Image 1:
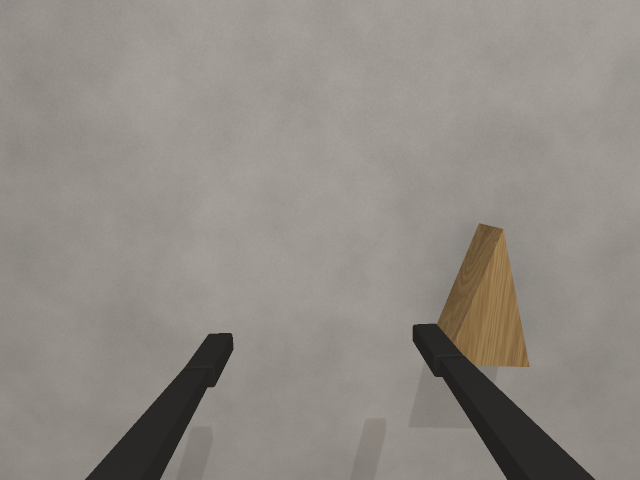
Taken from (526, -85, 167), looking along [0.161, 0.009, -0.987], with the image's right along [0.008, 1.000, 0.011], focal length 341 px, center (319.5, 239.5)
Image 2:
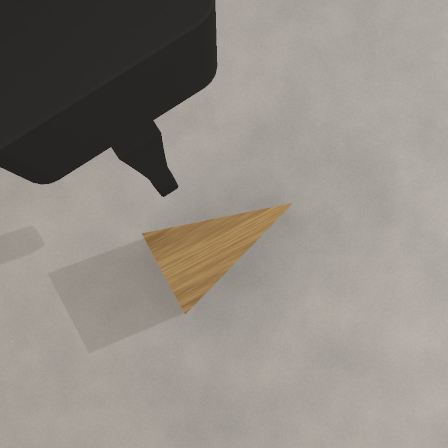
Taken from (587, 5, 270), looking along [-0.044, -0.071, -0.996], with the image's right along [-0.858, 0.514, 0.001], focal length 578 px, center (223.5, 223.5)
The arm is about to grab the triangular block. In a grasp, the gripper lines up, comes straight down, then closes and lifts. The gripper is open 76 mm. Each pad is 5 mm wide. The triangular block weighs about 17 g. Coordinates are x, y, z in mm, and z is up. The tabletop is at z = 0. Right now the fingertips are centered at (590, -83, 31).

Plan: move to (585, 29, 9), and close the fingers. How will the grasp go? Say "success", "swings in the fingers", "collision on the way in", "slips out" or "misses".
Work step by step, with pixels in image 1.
Open fingertips: (474, 309) and (630, 302)
Their height above the table: 9 mm
Way in: a finger hits the triangular block at (484, 311).
Answer: collision on the way in

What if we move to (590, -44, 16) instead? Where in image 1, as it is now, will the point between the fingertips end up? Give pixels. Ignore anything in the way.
(406, 322)

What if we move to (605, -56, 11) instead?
(378, 347)

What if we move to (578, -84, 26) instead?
(320, 307)

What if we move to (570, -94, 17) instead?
(297, 283)

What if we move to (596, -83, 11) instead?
(322, 332)

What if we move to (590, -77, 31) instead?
(336, 338)
